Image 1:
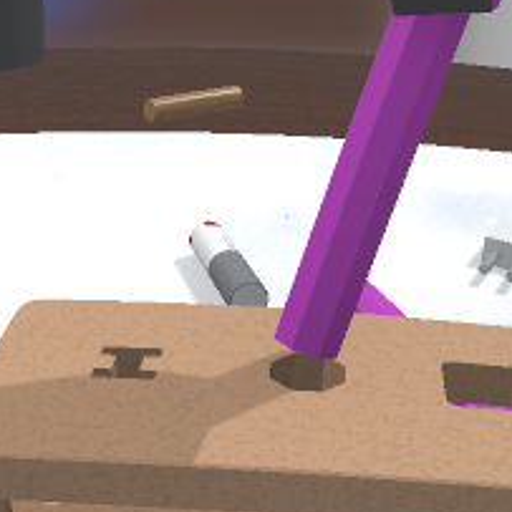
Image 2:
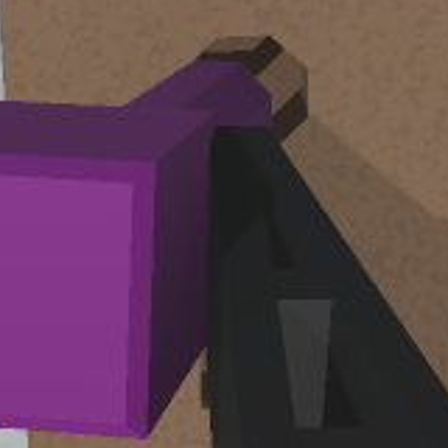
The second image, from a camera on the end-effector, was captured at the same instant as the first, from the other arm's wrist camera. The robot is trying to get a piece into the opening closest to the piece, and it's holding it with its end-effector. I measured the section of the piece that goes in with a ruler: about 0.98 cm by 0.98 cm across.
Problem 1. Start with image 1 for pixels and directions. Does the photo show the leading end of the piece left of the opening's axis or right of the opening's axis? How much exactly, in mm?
left, 1 mm
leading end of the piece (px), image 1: (306, 344)
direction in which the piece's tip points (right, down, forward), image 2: [0.20, -0.13, 0.97]
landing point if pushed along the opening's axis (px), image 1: (304, 363)

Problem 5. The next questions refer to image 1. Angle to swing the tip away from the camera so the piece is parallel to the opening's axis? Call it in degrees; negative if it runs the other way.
10

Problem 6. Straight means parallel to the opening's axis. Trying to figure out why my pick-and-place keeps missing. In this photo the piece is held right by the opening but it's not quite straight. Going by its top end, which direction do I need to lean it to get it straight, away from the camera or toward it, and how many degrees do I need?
Toward the camera, 10°

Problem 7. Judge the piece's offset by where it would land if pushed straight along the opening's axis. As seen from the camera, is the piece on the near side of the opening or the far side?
far
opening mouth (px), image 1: (307, 372)
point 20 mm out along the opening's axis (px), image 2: (259, 185)

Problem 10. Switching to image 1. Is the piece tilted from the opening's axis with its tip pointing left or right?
left

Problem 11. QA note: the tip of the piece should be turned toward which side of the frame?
Right
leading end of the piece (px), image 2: (216, 115)
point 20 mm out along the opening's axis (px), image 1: (316, 249)
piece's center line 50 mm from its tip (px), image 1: (424, 30)
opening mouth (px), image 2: (244, 95)
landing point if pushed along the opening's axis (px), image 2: (214, 102)
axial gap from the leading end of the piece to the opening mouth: 3 mm

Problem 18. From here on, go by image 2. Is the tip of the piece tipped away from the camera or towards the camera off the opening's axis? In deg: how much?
away, 17°

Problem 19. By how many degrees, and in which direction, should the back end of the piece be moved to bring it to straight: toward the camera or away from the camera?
17°, away from the camera

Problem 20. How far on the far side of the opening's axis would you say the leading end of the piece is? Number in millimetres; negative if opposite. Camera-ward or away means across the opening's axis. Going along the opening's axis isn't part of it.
0
